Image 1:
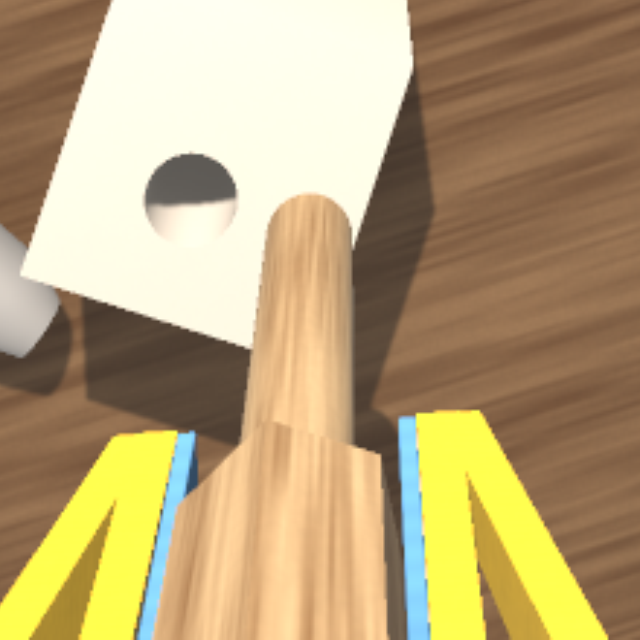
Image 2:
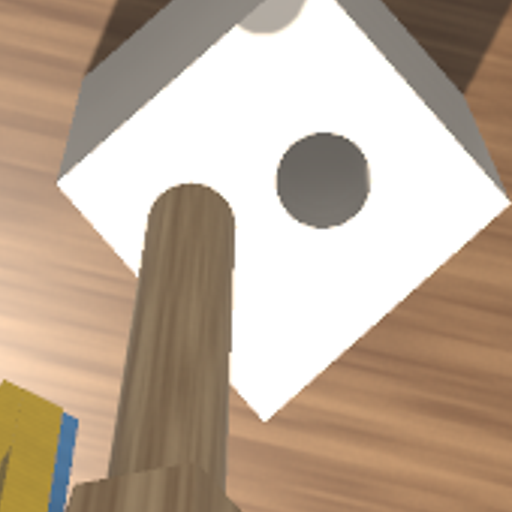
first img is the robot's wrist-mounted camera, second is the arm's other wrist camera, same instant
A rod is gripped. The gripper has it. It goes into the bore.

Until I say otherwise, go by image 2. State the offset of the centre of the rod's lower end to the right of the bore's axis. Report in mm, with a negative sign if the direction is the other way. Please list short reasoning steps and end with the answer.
Leading end at (191, 226), bore at (323, 180)
Gap along the axis ≈ 14.6 mm
Pushed straight in, it lands at (194, 150)
Its miss has a component of 127.2 px left
Scale that way ≈ 8.69 px/mm
Offset = 127.2 / 8.69 = 14.6 mm
So: -14.6
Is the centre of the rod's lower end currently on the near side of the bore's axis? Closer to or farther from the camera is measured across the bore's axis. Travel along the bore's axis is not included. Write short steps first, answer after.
Image 2: leading end at (191, 226), bore at (323, 180)
Image 1: leading end at (309, 237), bore at (190, 200)
Let g be the gap along the axis, d the offset away from image 2's camera, and s the offset to the right in image 2
s ≈ -14.6 mm
In image 2 it looks 2.0 mm out along the axis: 0.49 g + 0.87 d + 0.09 s = 2.0
In image 1 it looks 0.9 mm out along the axis: 0.52 g - 0.57 d + 0.64 s = 0.9
Solving: g = 14.8 mm, d = -4.5 mm
So: Yes
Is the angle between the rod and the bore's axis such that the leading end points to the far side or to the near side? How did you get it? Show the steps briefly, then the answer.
Leading end at (191, 226)
30 mm back along its center line: (166, 477)
If it were straight, that would be at (181, 460)
The difference has a component of 16.2 px to the far side
At about 13.14 px/mm, that's 16.2 / 13.14 = 1.2 mm
Its back end leans asin(1.2 / 30) = 2° that way, so its leading end points to the near side
So: Near side
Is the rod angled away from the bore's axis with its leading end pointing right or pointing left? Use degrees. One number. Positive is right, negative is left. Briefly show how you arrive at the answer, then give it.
Leading end at (191, 226)
30 mm back along its center line: (166, 477)
If it were straight, that would be at (181, 460)
The difference has a component of 15.7 px left
At about 13.12 px/mm, that's 15.7 / 13.12 = 1.2 mm
Its back end leans asin(1.2 / 30) = 2° that way, so its leading end points right
So: 2
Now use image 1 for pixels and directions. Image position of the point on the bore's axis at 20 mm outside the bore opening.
(161, 319)
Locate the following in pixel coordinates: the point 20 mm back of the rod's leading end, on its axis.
(301, 368)
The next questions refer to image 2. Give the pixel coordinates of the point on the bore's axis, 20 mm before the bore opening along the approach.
(341, 293)
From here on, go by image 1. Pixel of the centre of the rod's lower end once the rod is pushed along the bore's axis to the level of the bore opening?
(314, 160)
